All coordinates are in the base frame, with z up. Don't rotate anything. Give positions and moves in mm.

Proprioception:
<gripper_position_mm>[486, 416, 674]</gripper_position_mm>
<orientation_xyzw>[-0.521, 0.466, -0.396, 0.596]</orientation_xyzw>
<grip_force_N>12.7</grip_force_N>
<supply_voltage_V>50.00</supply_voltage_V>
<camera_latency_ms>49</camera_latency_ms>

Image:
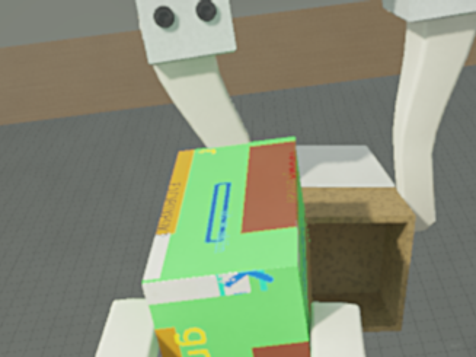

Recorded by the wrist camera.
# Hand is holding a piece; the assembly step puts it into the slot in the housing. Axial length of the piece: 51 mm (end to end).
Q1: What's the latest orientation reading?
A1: [-0.521, 0.466, -0.396, 0.596]
